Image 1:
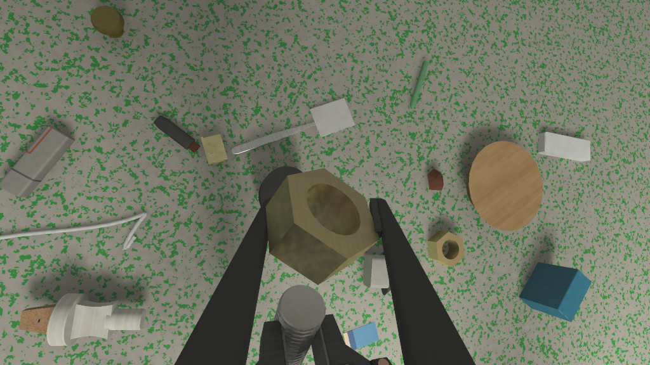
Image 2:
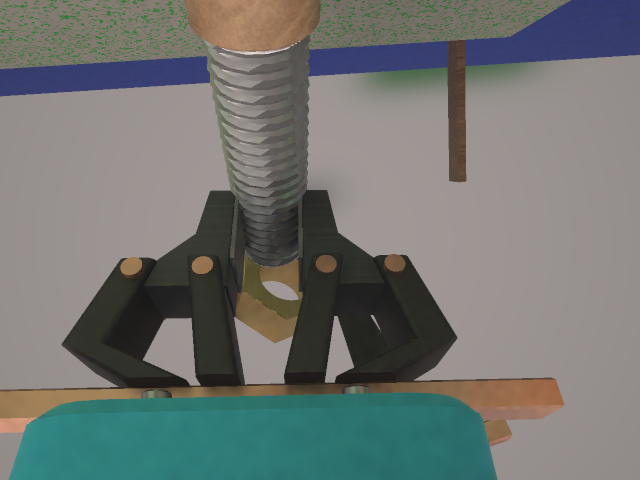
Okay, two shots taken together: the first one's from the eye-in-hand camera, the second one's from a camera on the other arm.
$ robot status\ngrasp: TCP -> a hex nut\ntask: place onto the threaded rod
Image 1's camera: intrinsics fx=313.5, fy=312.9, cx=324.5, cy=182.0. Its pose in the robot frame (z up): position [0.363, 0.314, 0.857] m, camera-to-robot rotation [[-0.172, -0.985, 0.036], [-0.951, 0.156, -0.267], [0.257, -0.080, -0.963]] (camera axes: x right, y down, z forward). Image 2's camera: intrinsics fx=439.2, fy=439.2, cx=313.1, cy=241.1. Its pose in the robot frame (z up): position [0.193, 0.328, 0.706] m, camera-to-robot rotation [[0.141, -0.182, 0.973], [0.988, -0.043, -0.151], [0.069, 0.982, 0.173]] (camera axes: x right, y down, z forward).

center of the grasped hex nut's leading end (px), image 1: (308, 236)
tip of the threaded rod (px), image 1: (302, 305)
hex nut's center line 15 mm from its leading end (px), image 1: (331, 211)
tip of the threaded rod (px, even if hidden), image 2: (273, 241)
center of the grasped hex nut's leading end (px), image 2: (286, 277)
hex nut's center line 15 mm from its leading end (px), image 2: (276, 299)
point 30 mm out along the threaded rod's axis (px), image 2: (278, 292)
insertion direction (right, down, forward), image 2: [0.02, -0.60, -0.80]
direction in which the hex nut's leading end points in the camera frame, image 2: [0.31, -0.65, -0.70]
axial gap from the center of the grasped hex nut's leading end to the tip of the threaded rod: 34 mm
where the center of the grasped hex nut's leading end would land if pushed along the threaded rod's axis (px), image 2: (283, 219)
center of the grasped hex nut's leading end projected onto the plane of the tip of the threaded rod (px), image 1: (292, 286)

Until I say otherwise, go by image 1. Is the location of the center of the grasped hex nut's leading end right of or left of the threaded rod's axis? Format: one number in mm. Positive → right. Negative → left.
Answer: -6

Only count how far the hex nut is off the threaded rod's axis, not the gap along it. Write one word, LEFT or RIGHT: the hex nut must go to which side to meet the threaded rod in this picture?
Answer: RIGHT

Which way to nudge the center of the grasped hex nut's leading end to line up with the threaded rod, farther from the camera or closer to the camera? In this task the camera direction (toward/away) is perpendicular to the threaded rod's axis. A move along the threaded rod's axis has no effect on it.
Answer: closer

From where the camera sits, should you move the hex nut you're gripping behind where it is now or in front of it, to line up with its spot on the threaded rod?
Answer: In front

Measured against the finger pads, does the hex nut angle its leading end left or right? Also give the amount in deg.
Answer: left, 31.3°

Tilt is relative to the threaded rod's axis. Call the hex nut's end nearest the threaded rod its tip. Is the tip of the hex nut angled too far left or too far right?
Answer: Too far left
